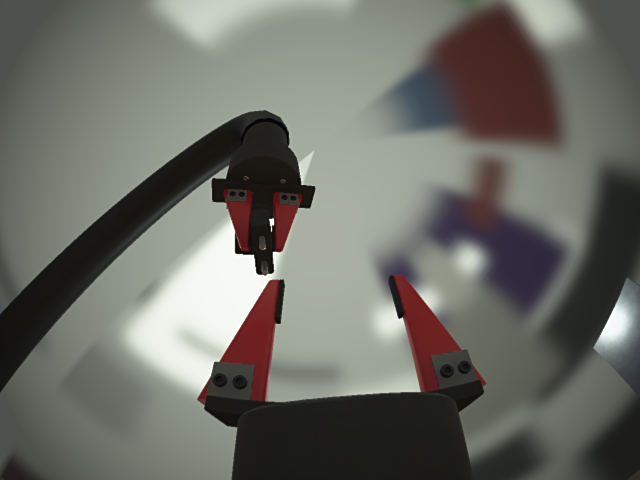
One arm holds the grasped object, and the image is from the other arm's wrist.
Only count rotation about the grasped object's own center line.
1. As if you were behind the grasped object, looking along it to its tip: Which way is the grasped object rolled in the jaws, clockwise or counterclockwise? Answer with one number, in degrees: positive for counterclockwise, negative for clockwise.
-8
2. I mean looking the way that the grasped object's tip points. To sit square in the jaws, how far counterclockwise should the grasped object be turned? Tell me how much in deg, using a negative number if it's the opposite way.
8
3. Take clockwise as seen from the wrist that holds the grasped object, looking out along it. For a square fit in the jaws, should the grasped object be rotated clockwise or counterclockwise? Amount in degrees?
Counterclockwise, 8 degrees
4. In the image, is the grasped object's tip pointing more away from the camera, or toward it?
Toward
